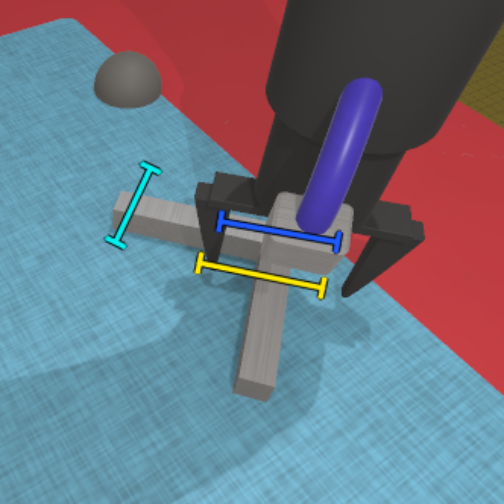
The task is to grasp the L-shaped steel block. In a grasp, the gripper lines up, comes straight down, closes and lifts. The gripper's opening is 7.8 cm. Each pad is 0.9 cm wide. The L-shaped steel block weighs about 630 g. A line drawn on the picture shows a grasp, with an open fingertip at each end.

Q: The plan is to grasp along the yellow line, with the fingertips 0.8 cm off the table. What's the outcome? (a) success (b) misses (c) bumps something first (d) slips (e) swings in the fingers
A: a
